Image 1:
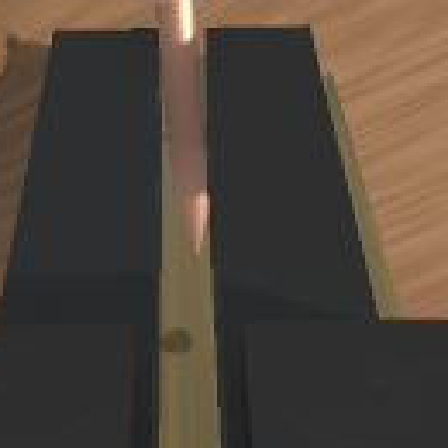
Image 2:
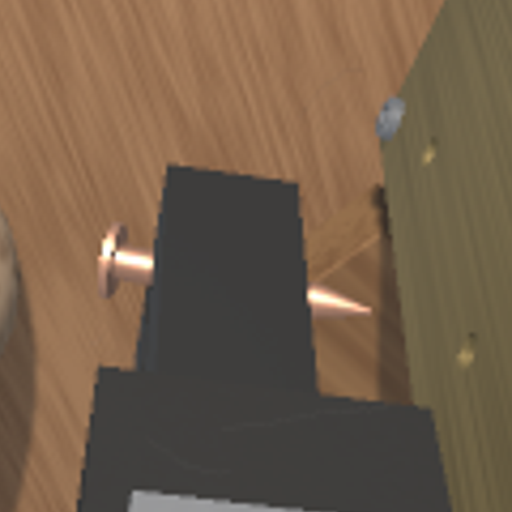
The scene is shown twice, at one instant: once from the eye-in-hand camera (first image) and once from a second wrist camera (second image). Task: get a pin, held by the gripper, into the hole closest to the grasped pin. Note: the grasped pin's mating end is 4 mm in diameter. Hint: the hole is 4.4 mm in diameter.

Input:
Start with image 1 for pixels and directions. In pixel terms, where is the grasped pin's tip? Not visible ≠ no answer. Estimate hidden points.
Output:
(196, 252)
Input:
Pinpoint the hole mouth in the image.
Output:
(173, 339)
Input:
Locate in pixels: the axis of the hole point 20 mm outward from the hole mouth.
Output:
(206, 193)
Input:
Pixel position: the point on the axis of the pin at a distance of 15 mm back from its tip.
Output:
(185, 122)
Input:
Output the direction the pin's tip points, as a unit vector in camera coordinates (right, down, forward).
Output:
[0.09, 0.94, 0.32]
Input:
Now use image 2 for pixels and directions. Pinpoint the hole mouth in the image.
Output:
(467, 351)
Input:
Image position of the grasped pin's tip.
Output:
(370, 312)
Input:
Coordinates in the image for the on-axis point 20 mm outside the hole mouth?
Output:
(301, 296)
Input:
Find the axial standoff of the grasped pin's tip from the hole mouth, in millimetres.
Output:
11.9
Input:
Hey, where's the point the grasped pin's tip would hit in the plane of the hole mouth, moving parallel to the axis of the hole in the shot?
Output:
(469, 344)
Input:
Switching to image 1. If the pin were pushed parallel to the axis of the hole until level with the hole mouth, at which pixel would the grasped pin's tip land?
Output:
(177, 336)
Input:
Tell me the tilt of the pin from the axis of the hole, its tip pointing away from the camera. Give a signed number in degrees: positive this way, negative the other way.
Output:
-8
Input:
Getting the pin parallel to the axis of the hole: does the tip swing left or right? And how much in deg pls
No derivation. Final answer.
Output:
16° left
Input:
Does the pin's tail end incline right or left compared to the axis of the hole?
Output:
left
